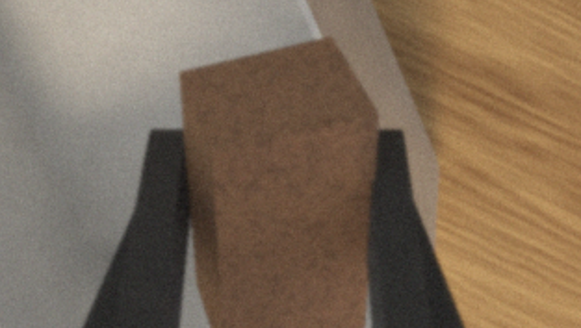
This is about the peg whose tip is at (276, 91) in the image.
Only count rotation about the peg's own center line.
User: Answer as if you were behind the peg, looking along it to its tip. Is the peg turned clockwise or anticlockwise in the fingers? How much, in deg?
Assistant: 19.9° clockwise
